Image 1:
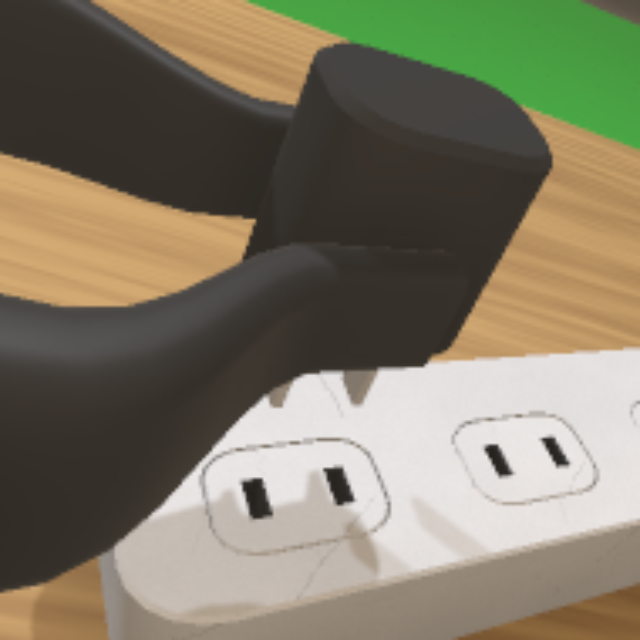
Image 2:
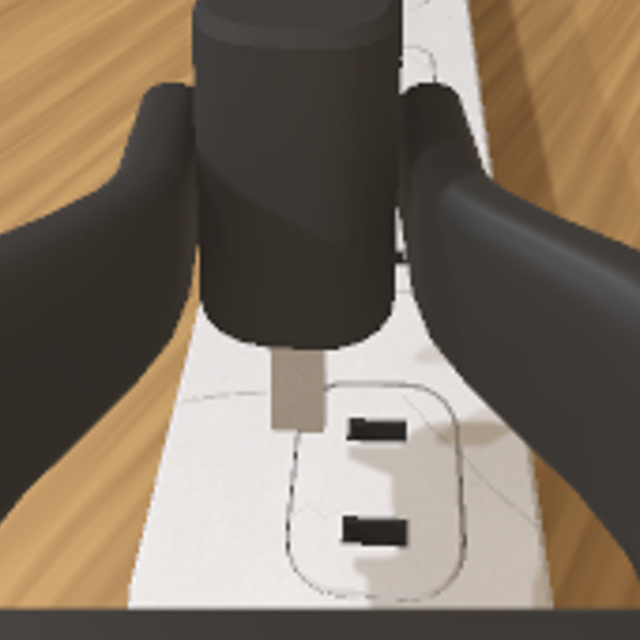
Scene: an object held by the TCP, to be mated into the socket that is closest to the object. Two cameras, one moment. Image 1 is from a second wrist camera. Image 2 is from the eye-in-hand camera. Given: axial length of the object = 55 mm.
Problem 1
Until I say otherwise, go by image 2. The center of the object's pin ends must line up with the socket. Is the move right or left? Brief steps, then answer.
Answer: Tip at (302, 385), socket at (376, 478)
Gap along the axis ≈ 13.5 mm
Pushed straight in, it lands at (310, 459)
Its miss has a component of 63.2 px left
Scale that way ≈ 7.75 px/mm
Offset = 63.2 / 7.75 = 8.2 mm
Answer: right
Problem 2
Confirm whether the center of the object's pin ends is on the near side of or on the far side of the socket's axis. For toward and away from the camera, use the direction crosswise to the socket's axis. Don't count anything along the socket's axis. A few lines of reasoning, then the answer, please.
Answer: Image 2: tip at (302, 385), socket at (376, 478)
Image 1: tip at (312, 393), socket at (299, 491)
Let g be the gap along the axis, d the offset away from image 2's camera, and s the offset to the right in image 2
s ≈ -8.2 mm
In image 2 it looks 10.0 mm out along the axis: 0.56 g + 0.83 d + 0.04 s = 10.0
In image 1 it looks -1.5 mm across the axis (right is positive): 0.85 d + 0.52 s = -1.5
Solving: g = 13.6 mm, d = 3.3 mm
Answer: far side
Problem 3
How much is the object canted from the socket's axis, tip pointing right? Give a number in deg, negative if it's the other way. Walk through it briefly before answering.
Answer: Tip at (302, 385)
50 mm back along its center line: (302, 15)
If it were straight, that would be at (263, 43)
The difference has a component of 41.1 px right
At about 9.18 px/mm, that's 41.1 / 9.18 = 4.5 mm
Its rear end leans asin(4.5 / 50) = 5° that way, so its tip points left
Answer: -5
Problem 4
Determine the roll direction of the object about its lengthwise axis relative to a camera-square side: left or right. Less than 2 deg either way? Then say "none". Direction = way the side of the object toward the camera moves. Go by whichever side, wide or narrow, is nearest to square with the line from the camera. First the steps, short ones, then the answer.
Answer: Across its tip, its midline runs from (277, 383) to (327, 387)
Square to the camera, that would run from (277, 385) to (327, 385)
So it's rolled about 5° left
Answer: left
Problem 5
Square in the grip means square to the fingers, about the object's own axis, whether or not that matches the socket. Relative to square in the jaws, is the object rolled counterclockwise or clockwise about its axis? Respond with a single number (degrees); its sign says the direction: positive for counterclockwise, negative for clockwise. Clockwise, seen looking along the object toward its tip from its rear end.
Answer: -5
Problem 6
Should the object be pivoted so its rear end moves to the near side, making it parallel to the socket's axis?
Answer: yes
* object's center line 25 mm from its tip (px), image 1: (365, 277)
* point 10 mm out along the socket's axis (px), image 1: (309, 449)
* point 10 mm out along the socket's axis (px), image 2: (371, 422)
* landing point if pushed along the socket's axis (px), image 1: (299, 451)
